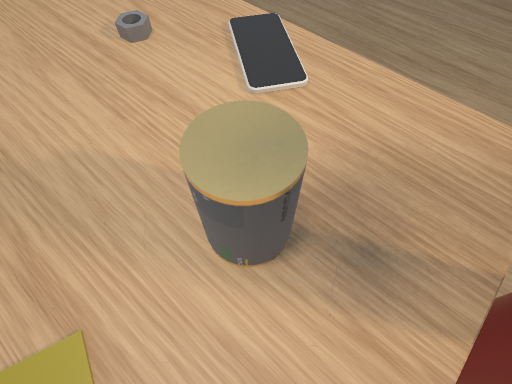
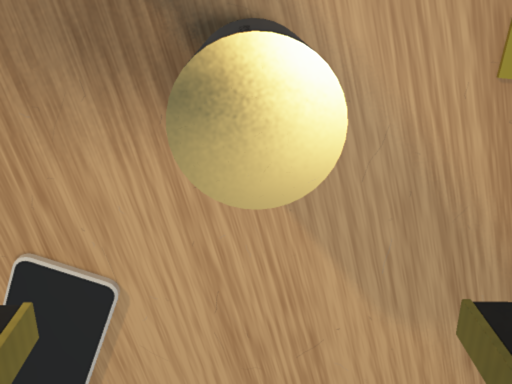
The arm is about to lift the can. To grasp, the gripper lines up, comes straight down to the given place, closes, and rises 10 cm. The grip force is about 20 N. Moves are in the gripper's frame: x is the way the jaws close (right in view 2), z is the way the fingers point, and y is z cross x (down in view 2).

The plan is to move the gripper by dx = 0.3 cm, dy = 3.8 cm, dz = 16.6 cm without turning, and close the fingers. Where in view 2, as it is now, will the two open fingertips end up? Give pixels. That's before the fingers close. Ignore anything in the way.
[183, 182] and [323, 181]

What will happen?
It slips out as the fingers close.
